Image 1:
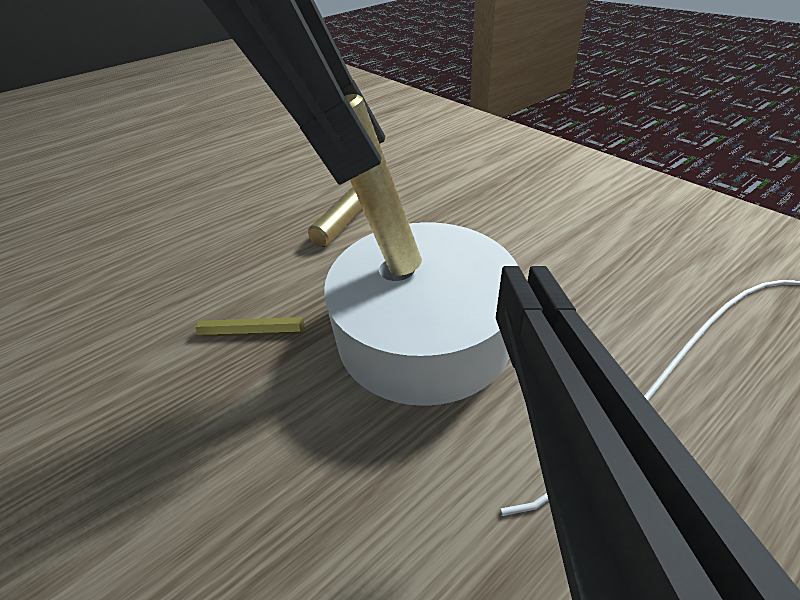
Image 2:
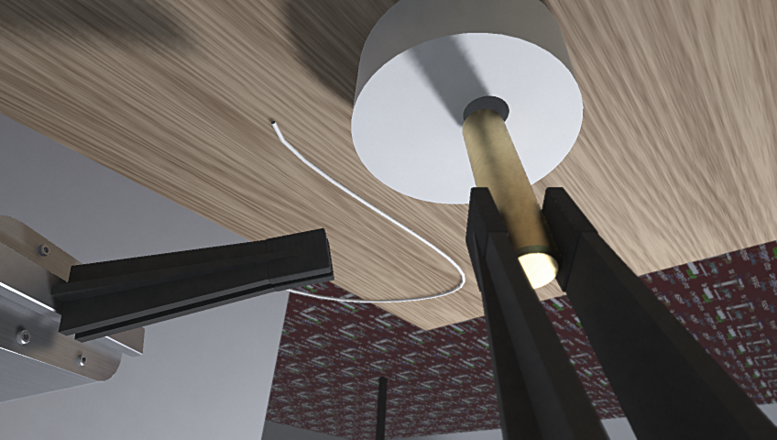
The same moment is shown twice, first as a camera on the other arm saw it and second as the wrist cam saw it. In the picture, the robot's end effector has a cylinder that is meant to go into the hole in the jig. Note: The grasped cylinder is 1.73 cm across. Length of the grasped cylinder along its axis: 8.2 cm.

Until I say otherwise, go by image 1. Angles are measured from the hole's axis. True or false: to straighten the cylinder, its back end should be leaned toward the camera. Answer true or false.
true

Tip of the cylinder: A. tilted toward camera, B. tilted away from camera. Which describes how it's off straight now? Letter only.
A

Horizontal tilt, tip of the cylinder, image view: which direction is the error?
Right

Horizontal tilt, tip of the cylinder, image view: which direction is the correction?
Left

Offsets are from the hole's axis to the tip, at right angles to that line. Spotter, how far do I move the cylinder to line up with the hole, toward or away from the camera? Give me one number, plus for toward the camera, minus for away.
-1.2 mm

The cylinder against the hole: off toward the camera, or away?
toward the camera

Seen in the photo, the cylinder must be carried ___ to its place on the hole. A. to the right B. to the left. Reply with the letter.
B

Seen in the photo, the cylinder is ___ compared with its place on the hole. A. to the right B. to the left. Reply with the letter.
A

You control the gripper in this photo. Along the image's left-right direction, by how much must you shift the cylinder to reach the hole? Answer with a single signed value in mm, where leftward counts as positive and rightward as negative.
+4.8 mm
